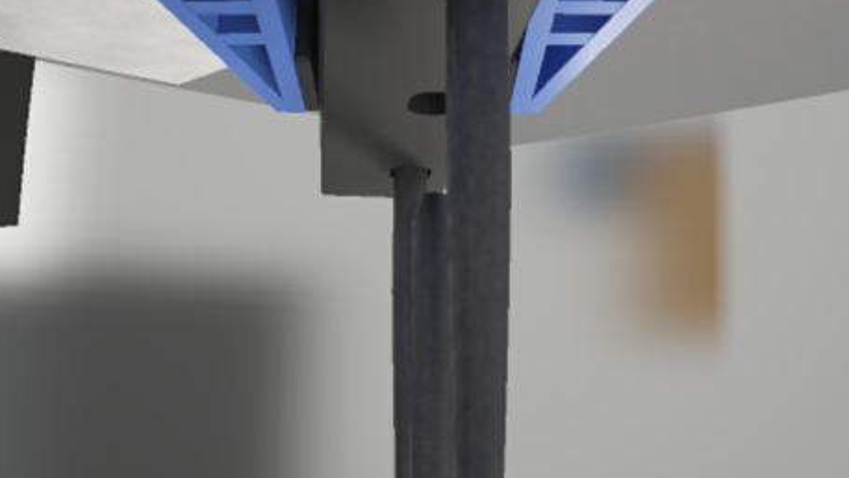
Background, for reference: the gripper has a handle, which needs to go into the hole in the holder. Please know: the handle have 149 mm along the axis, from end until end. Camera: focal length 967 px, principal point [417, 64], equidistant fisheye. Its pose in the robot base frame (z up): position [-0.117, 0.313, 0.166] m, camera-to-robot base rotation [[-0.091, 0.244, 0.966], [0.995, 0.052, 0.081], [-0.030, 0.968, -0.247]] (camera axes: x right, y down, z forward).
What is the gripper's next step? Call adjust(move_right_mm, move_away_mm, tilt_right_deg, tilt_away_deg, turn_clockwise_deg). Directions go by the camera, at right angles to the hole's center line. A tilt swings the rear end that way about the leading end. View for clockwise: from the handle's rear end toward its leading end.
adjust(-0.1, 0.5, 0, 0, 9)
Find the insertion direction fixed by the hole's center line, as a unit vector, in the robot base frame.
[0.12, -0.01, -0.99]
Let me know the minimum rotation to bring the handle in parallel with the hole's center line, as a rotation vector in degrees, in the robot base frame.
[0, 0, 0]
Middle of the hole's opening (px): [434, 104]
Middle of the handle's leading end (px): [434, 196]
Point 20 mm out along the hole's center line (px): [433, 254]
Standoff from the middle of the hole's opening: 12.6 mm
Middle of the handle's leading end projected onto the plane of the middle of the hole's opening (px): [434, 102]
